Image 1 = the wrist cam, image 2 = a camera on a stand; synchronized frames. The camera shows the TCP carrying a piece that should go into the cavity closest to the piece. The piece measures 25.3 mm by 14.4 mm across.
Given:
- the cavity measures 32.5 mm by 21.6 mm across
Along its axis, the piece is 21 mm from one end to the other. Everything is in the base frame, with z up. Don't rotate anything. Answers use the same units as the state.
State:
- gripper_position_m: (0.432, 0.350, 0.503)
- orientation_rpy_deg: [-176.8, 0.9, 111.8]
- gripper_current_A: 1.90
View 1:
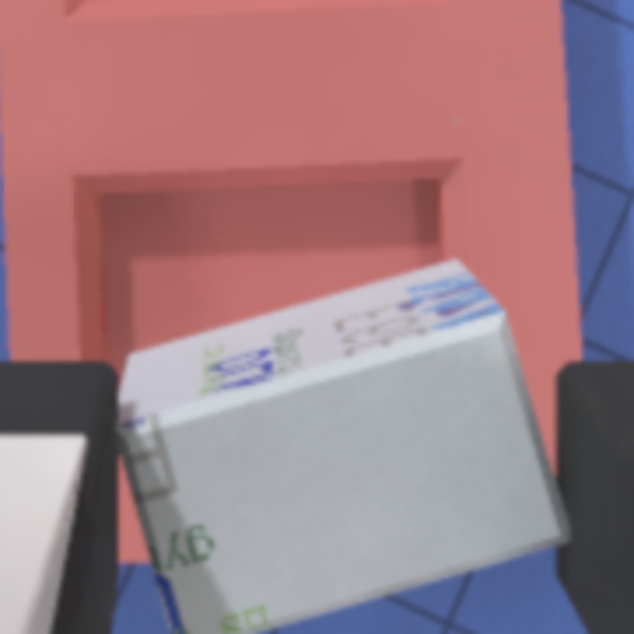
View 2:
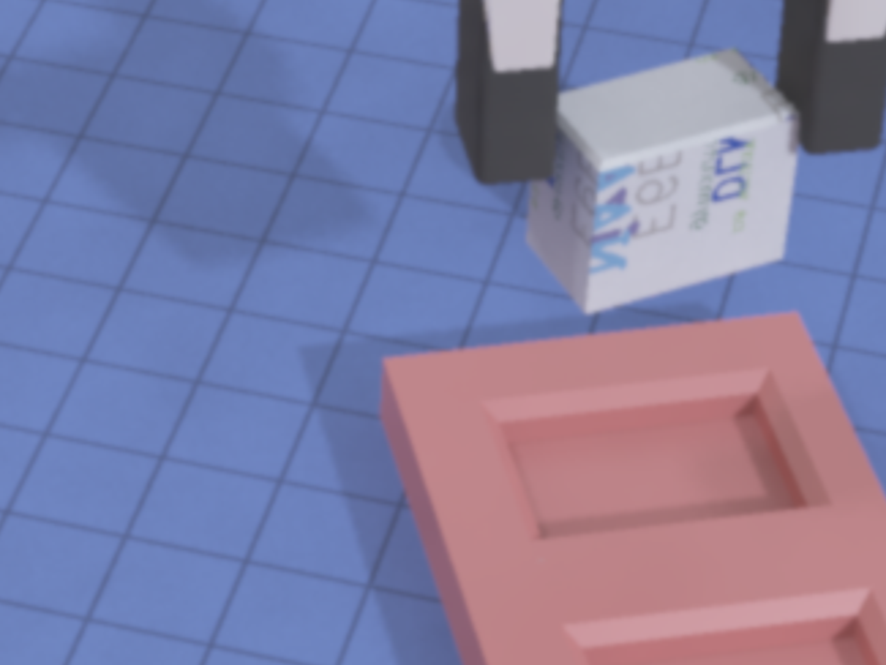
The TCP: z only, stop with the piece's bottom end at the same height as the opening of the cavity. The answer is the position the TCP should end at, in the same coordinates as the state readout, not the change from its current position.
(0.432, 0.350, 0.474)
